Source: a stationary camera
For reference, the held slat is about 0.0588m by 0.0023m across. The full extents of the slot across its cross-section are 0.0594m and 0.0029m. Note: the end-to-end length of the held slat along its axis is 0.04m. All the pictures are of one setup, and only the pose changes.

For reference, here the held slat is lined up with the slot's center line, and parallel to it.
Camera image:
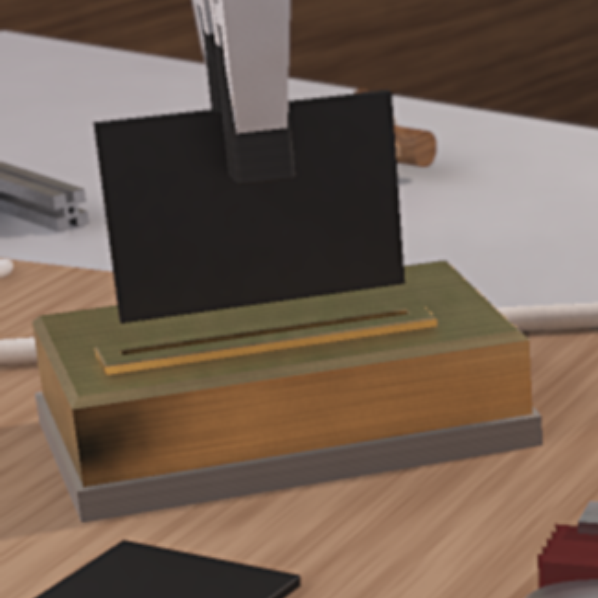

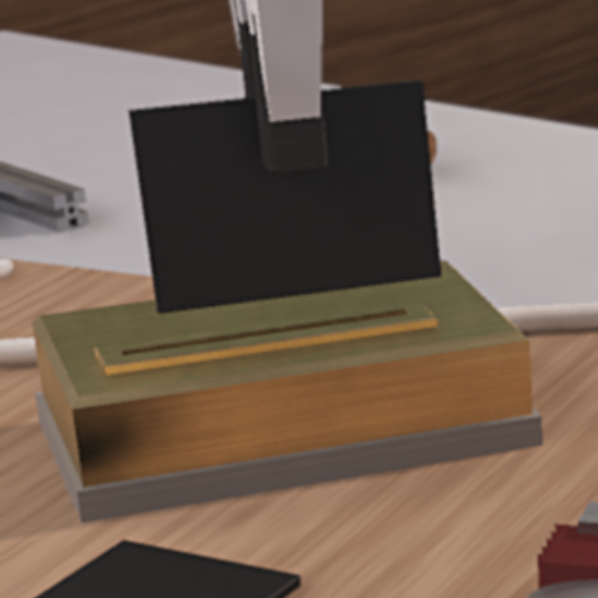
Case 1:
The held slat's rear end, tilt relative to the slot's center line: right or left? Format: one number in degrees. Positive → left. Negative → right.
1
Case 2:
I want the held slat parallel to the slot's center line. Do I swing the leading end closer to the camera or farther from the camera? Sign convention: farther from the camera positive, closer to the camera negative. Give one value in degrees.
8
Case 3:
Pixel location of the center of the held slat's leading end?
(301, 294)
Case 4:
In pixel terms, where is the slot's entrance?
(267, 331)

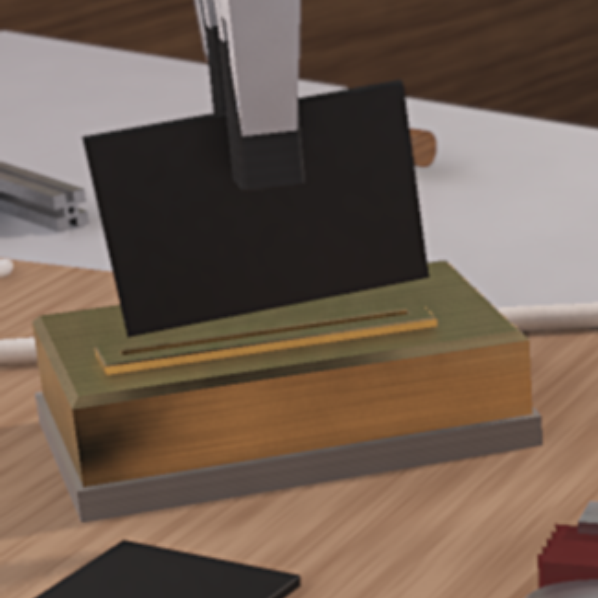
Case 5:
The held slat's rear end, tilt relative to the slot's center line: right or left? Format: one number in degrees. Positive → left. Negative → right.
4
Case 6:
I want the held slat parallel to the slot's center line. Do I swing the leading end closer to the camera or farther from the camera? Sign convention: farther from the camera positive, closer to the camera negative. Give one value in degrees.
-8
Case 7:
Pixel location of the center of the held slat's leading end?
(279, 305)
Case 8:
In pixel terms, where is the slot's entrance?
(267, 331)

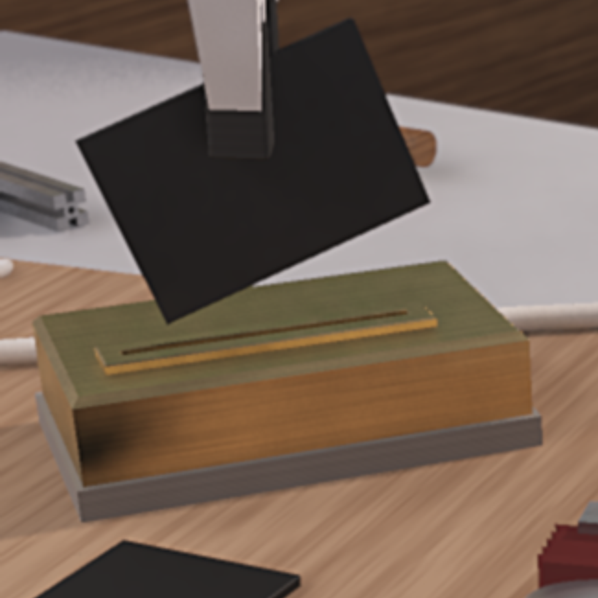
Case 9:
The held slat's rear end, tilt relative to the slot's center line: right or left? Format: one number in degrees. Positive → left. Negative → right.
19
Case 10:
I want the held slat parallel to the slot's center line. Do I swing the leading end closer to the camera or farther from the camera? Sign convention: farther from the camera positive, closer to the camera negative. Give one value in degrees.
-1
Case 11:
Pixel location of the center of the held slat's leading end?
(299, 262)
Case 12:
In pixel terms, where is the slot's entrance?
(267, 331)

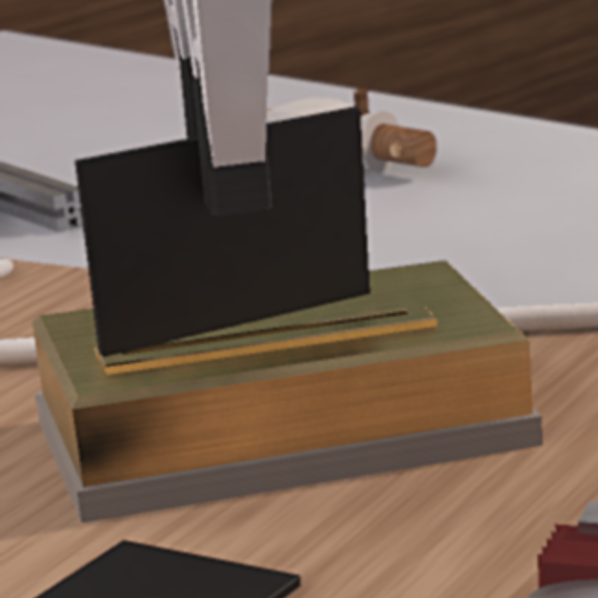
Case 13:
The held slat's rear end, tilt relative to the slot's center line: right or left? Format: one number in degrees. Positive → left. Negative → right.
-1
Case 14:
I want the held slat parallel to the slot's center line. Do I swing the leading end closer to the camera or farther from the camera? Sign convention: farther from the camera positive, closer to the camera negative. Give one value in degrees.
-5
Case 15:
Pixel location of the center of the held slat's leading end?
(238, 323)
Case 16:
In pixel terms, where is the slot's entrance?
(267, 331)

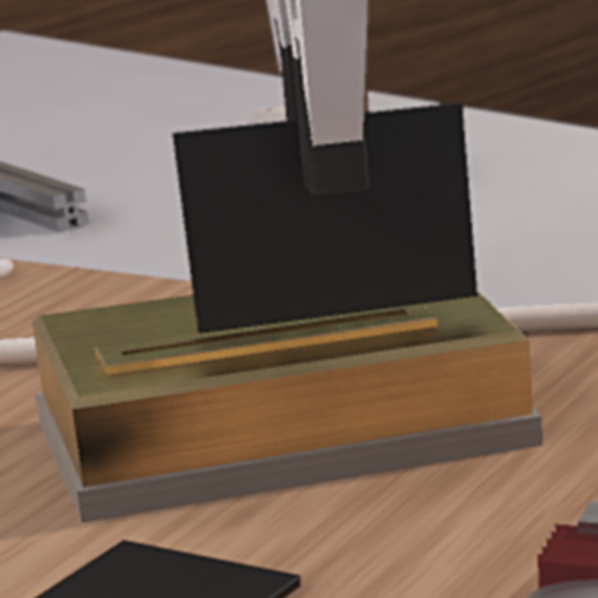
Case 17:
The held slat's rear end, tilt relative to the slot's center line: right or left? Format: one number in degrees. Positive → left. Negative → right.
1
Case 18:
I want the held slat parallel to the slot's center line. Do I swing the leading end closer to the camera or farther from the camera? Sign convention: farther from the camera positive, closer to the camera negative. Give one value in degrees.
6
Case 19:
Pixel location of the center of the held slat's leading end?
(340, 313)
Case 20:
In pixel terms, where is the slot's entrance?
(267, 331)

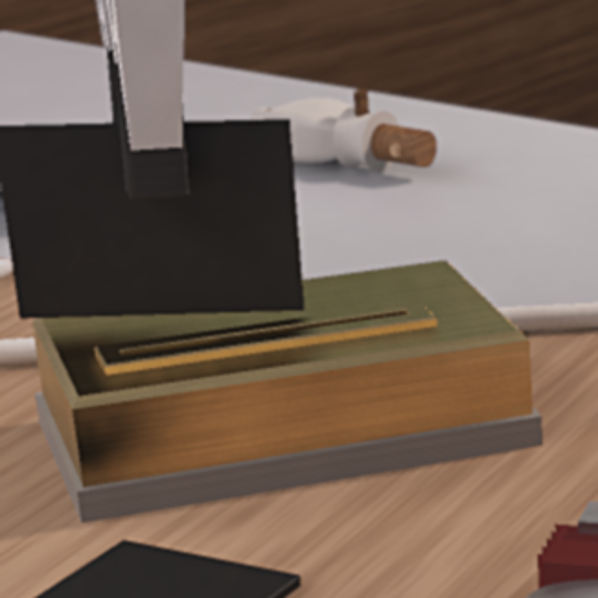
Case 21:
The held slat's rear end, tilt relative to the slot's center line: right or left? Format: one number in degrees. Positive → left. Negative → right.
-1
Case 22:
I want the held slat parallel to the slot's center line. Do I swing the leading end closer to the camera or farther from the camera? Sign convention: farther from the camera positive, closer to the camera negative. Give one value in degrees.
0
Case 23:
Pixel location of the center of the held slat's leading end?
(163, 313)
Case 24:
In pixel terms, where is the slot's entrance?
(267, 331)

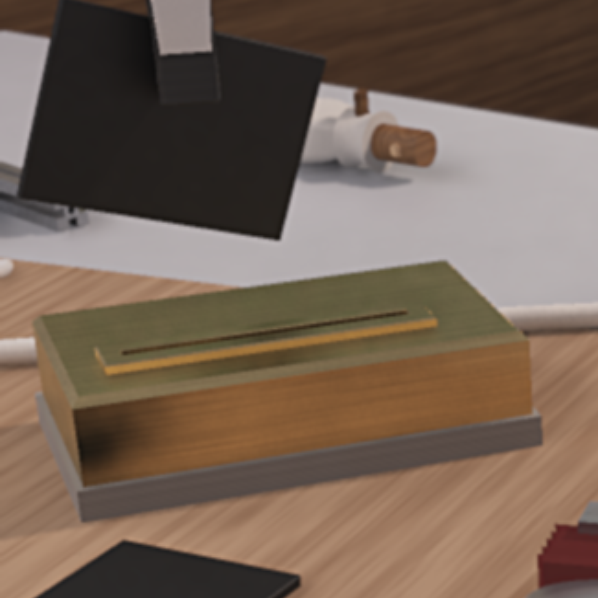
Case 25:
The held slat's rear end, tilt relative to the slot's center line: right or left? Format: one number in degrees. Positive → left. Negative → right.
-19
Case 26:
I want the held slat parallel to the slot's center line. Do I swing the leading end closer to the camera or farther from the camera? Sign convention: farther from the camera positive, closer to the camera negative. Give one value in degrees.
5
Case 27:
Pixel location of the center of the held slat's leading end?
(153, 219)
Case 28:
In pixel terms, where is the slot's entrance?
(267, 331)
